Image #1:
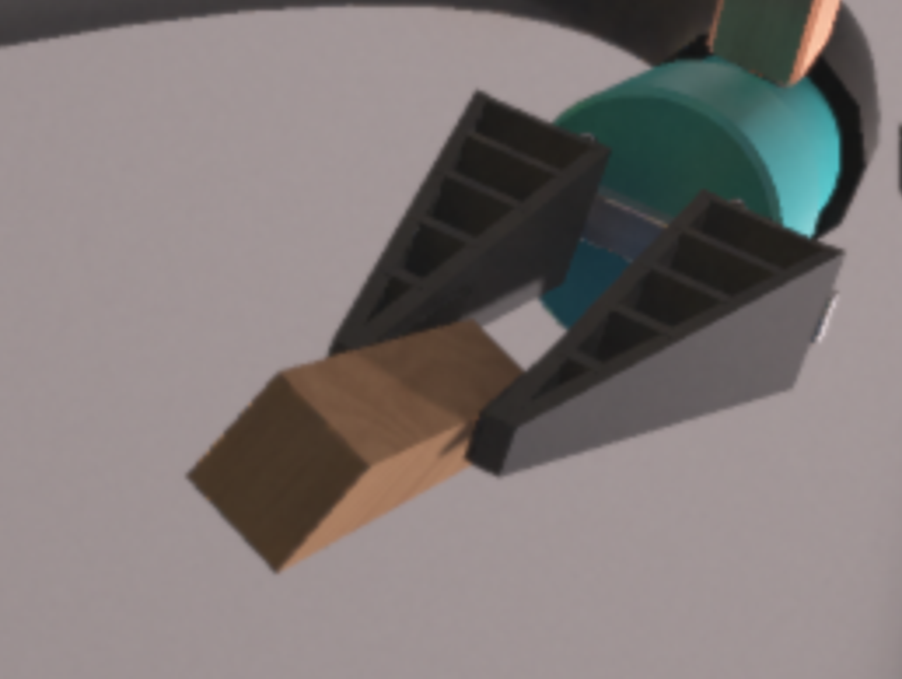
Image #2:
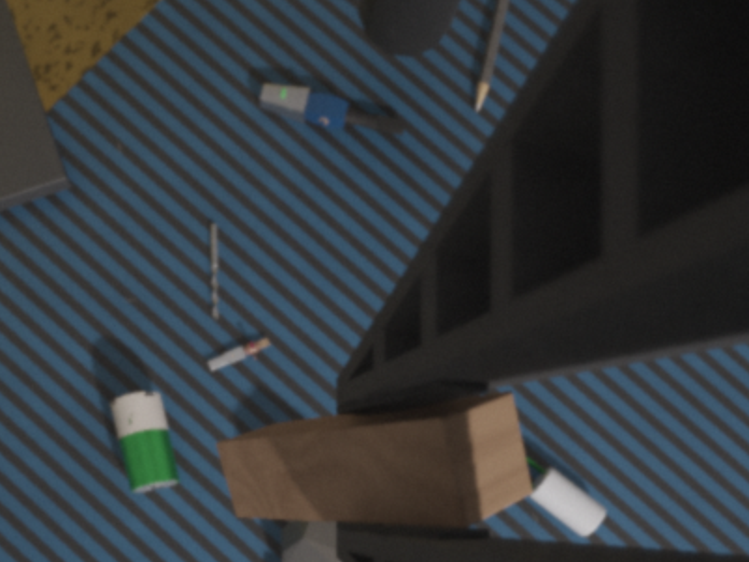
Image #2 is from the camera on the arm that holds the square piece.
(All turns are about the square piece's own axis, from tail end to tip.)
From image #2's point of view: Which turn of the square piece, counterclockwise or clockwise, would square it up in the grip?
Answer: Clockwise
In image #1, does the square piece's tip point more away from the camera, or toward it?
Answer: Toward
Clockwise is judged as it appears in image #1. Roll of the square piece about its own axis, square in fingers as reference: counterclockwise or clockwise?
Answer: Clockwise
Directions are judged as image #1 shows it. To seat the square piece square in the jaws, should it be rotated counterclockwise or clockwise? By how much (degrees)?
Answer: Counterclockwise, 18 degrees
